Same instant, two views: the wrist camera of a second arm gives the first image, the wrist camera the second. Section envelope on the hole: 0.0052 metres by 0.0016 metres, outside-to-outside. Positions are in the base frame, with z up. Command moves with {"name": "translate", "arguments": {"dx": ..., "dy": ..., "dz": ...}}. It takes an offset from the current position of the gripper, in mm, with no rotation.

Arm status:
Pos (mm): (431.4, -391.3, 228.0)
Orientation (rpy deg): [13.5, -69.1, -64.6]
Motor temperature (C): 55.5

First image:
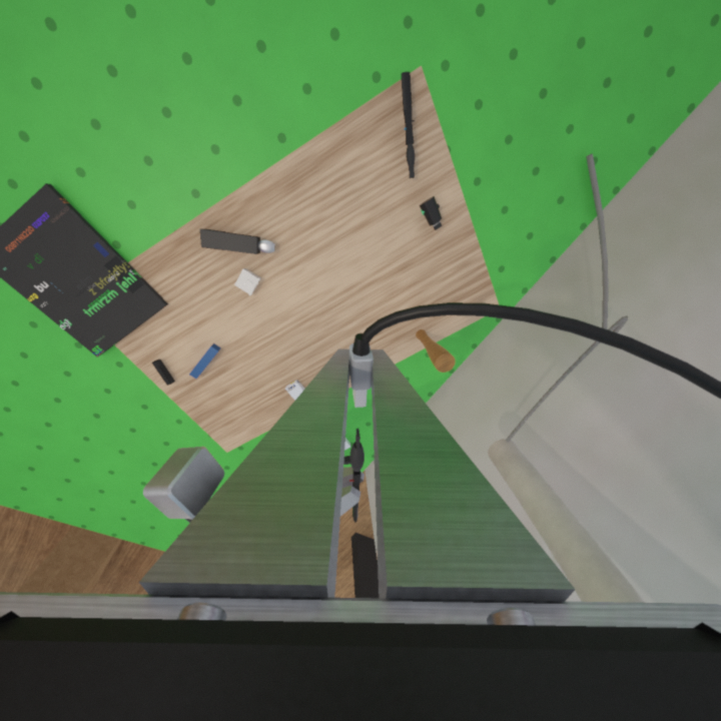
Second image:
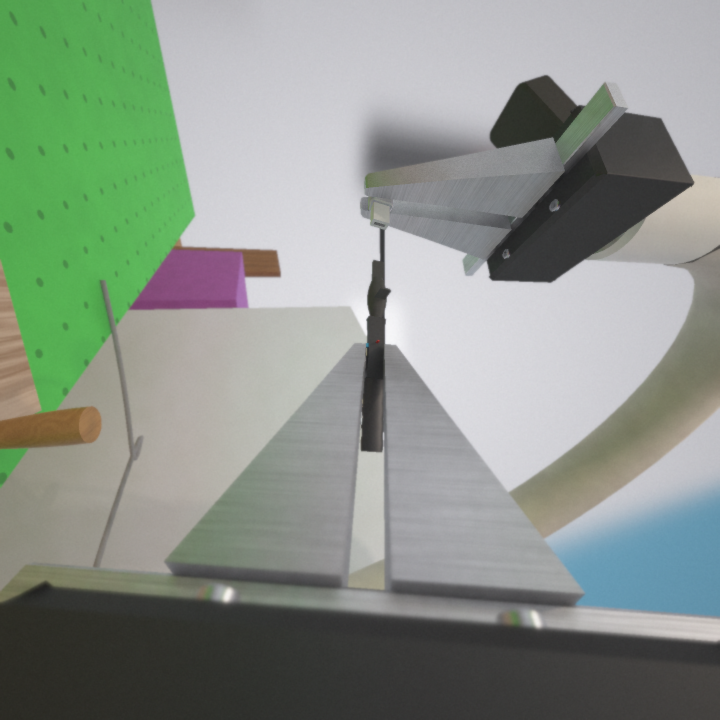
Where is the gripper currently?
(431.4, -391.3, 228.0)
